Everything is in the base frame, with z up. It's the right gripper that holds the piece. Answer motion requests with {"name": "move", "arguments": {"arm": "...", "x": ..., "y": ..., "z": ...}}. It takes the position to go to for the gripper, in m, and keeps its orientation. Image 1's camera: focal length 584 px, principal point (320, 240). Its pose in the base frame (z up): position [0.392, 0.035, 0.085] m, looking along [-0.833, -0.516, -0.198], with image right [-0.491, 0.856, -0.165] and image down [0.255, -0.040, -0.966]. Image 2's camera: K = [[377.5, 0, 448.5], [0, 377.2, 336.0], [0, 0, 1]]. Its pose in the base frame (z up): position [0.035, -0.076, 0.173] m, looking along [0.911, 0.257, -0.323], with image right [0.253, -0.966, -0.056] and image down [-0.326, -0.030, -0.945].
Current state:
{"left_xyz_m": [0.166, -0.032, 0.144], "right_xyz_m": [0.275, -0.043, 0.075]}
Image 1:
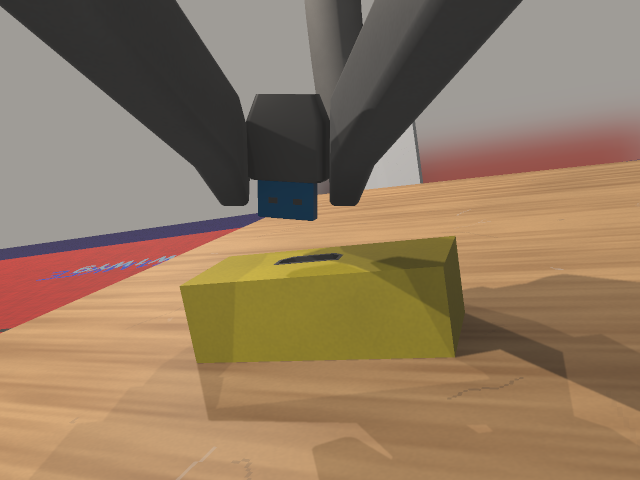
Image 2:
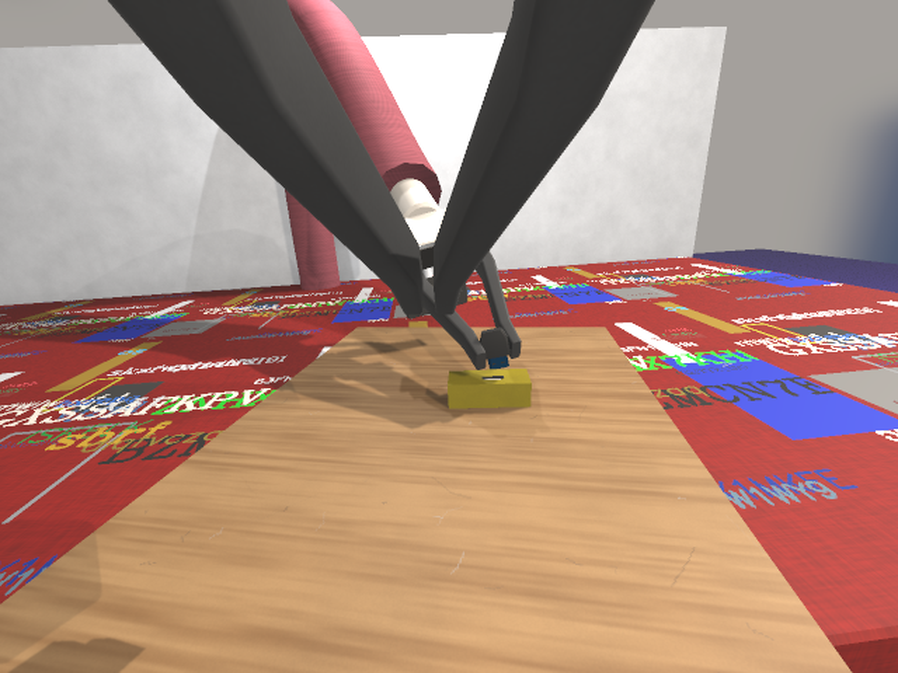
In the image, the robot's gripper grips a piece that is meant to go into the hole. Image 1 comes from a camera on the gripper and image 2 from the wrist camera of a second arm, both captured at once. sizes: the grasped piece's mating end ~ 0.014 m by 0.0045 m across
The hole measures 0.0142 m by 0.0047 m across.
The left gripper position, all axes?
[0.166, -0.032, 0.144]
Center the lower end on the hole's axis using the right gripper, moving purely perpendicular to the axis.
{"name": "move", "arguments": {"arm": "right", "x": 0.277, "y": -0.038, "z": 0.075}}
